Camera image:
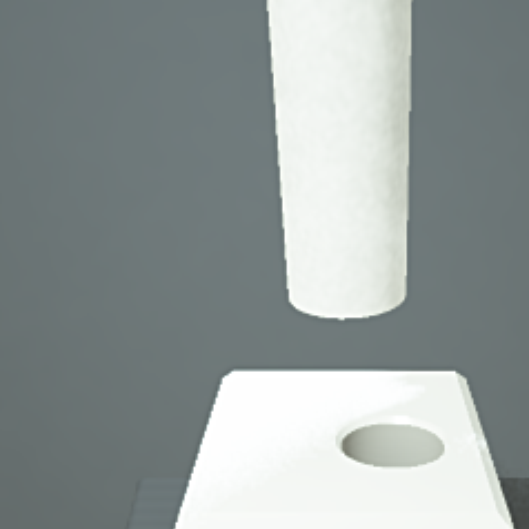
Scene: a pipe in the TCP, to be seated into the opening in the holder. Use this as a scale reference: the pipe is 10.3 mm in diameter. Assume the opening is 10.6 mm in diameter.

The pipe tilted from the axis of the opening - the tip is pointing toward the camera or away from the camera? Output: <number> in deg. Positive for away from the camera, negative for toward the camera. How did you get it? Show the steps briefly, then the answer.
Tip at (347, 293)
10 mm back along its center line: (344, 174)
If it were straight, that would be at (347, 172)
The difference has a component of 2.2 px toward the camera
At about 2.21 px/mm, that's 2.2 / 2.21 = 1.0 mm
Its rear end leans asin(1.0 / 10) = 6° that way, so its tip points away from the camera
Answer: 6
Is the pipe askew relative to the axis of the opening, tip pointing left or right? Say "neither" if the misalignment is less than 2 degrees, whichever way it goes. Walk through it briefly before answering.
Tip at (347, 293)
10 mm back along its center line: (344, 174)
If it were straight, that would be at (347, 172)
The difference has a component of 2.9 px left
At about 12.33 px/mm, that's 2.9 / 12.33 = 0.2 mm
Its rear end leans asin(0.2 / 10) = 1° that way, so its tip points right
Answer: neither
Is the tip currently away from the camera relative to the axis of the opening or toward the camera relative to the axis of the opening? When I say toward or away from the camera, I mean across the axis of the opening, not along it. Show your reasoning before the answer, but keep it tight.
Tip at (347, 293), opening at (392, 440)
Gap along the axis ≈ 15.9 mm
Pushed straight in, it lands at (347, 453)
Its miss has a component of 14.0 px toward the camera
Scale that way ≈ 4.59 px/mm
Offset = 14.0 / 4.59 = 3.1 mm
Answer: toward
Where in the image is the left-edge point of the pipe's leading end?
(289, 294)
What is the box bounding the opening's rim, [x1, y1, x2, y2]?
[341, 418, 445, 465]
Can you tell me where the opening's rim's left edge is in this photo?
(341, 439)
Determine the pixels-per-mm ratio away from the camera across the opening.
4.5
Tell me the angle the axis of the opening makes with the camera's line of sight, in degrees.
63 degrees
